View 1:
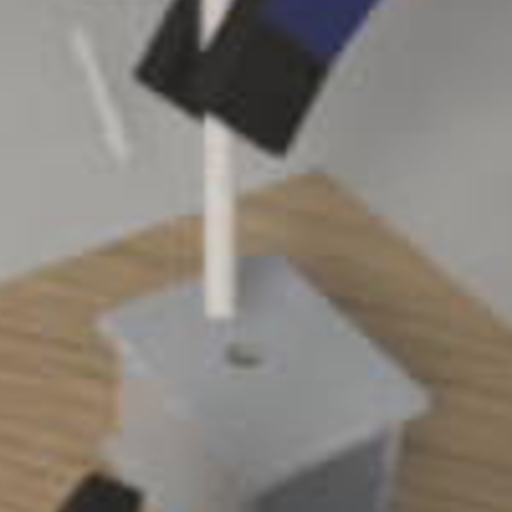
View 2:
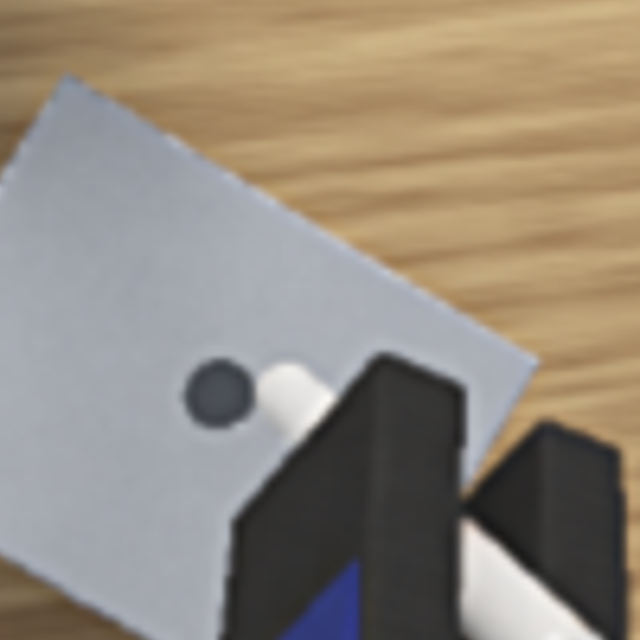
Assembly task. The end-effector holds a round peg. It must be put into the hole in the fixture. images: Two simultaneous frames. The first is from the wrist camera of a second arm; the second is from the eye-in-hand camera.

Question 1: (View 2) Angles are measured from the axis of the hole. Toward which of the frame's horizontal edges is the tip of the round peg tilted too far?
Toward the top edge
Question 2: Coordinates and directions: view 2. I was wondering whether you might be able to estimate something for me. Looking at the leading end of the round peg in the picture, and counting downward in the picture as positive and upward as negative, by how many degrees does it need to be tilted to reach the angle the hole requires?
+10°
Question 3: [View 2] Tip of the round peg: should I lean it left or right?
Right.
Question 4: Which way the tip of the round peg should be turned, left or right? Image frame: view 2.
It should be turned to the right.
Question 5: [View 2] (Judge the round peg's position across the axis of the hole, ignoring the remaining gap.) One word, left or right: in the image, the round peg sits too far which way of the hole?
right
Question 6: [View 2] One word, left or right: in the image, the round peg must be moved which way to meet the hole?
left
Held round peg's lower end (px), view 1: (220, 312)
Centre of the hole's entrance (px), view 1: (243, 354)
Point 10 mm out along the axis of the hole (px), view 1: (246, 308)
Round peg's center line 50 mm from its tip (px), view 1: (219, 12)
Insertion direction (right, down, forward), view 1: [-0.02, 0.78, 0.62]
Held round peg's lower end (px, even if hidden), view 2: (284, 394)
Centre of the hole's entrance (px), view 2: (220, 395)
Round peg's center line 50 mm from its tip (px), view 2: (487, 597)
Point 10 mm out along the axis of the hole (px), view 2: (231, 403)
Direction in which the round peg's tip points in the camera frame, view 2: [-0.31, -0.05, 0.95]
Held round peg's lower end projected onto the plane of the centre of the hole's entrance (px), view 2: (273, 388)
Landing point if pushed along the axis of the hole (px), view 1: (218, 348)
